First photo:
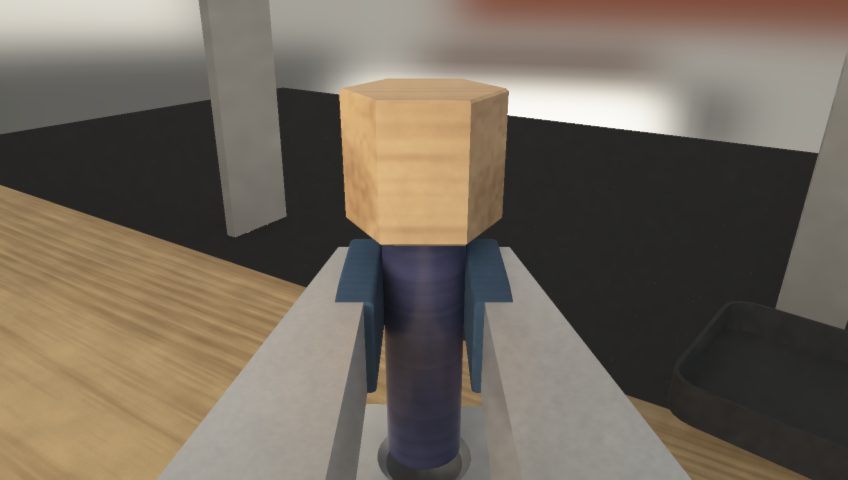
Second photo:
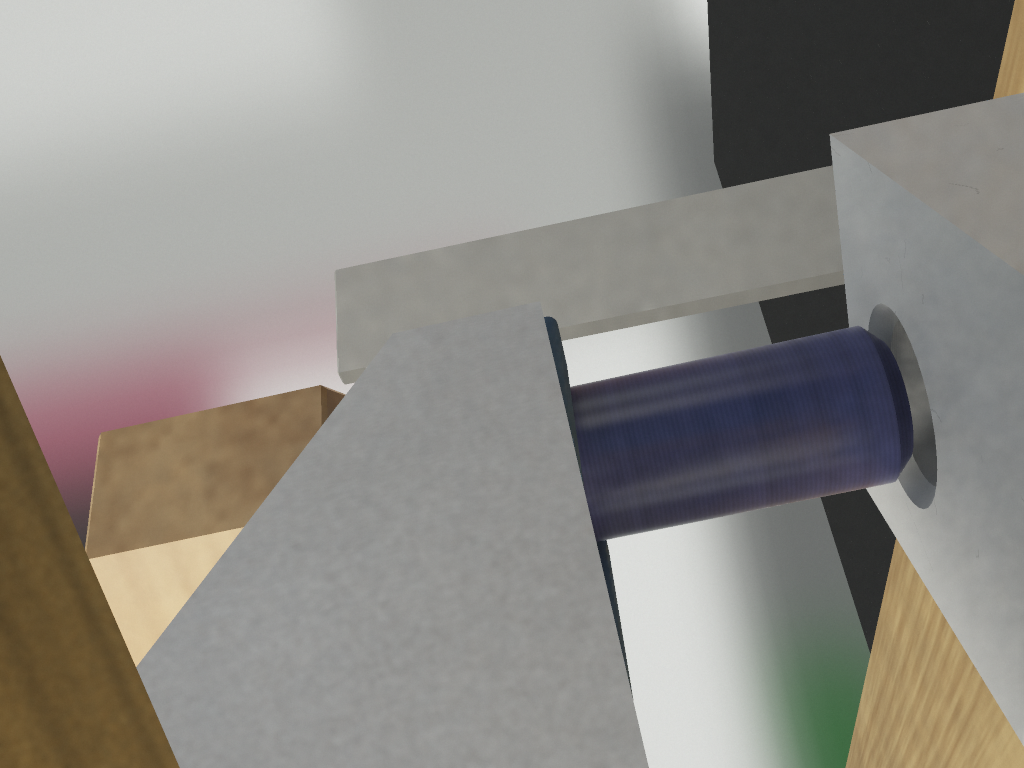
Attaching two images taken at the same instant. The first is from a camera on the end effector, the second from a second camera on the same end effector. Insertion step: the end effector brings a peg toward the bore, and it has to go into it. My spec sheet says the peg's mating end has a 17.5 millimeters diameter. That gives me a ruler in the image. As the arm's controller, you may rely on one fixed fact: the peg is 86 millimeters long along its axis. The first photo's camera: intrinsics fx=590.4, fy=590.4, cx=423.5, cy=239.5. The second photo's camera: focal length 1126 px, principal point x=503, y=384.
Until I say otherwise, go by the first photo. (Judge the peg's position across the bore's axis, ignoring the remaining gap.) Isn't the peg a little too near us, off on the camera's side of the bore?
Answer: No

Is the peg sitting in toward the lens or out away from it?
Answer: out
